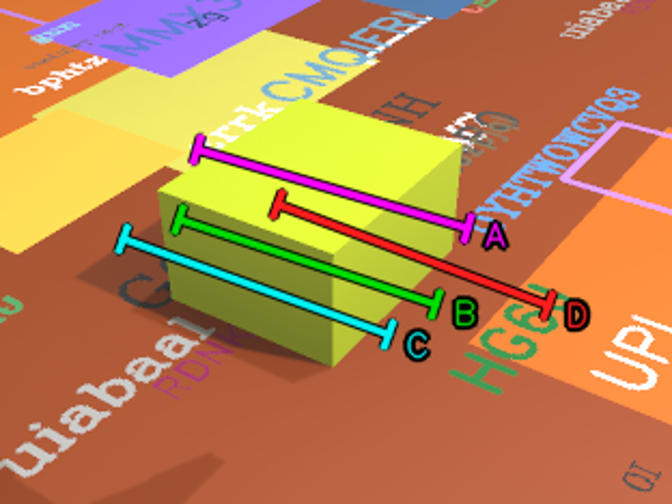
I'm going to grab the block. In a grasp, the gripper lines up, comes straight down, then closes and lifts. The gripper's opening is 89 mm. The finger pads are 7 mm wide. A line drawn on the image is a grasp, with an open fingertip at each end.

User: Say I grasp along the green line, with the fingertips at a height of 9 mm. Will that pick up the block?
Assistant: Yes.
